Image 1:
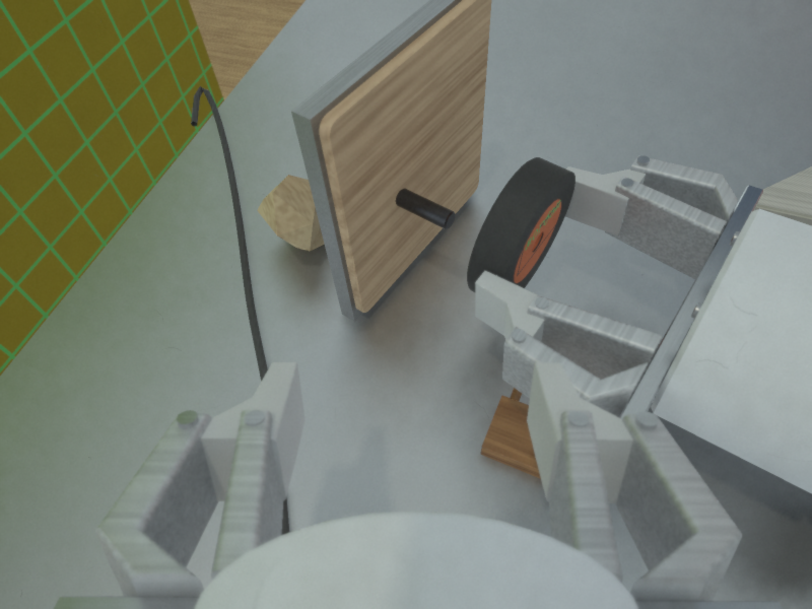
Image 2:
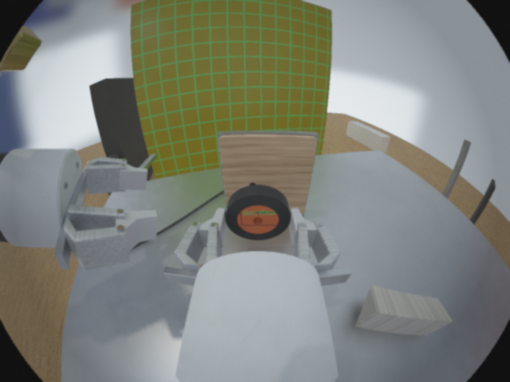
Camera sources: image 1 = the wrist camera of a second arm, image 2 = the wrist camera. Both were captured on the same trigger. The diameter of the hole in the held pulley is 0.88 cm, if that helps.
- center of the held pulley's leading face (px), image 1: (505, 225)
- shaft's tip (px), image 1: (450, 220)
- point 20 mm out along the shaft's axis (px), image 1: (493, 241)
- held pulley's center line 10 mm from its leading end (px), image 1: (527, 237)
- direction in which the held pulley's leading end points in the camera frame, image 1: [-0.81, -0.48, 0.34]
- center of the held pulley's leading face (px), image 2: (257, 209)
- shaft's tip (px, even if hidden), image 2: (252, 198)
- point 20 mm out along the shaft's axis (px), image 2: (251, 211)
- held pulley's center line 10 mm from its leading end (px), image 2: (257, 217)
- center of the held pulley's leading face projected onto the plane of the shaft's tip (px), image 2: (257, 195)
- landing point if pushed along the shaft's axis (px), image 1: (458, 204)
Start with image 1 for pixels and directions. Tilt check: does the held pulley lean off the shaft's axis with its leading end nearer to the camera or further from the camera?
nearer
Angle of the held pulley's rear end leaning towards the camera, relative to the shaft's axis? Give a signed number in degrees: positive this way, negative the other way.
-2
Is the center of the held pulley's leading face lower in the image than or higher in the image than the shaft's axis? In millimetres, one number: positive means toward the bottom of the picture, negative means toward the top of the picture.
-7
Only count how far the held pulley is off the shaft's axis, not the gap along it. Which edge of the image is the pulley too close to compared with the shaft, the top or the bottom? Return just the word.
top
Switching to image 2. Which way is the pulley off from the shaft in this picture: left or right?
right
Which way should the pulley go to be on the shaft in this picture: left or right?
left
